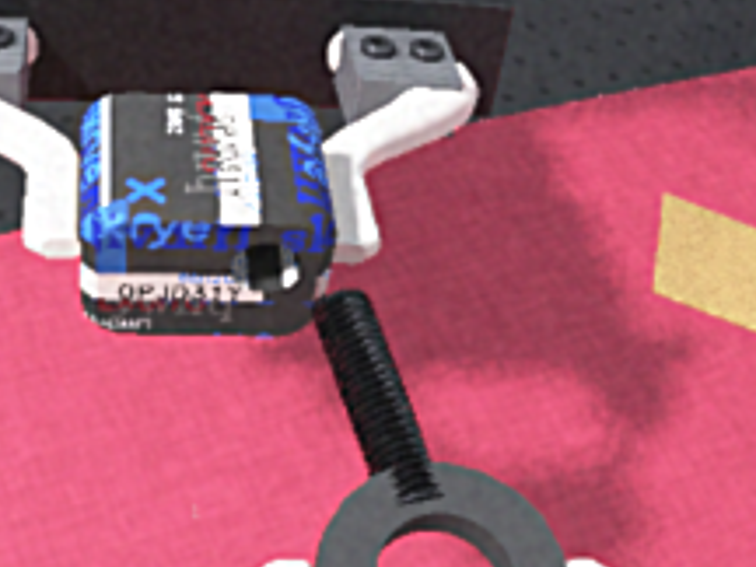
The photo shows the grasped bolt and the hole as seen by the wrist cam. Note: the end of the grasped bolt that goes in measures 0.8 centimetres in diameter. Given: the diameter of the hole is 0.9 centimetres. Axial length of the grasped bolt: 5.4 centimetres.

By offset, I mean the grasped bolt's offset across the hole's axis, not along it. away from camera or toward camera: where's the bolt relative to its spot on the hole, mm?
away from camera, 6.4 mm
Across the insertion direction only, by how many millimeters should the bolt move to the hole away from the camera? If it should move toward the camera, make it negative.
-6.4 mm
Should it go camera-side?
Yes.
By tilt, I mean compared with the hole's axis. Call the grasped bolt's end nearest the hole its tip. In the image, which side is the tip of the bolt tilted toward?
Left
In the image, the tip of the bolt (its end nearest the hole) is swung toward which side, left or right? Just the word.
left
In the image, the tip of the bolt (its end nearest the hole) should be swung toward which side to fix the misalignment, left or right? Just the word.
right
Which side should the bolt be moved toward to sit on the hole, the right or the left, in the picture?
left
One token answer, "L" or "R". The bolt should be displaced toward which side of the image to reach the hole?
L
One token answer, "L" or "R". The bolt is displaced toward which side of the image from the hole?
R
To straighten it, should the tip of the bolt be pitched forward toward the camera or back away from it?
The tip should be pitched back away from the camera.
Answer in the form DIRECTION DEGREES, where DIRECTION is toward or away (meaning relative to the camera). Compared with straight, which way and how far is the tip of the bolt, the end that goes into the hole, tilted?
toward 7
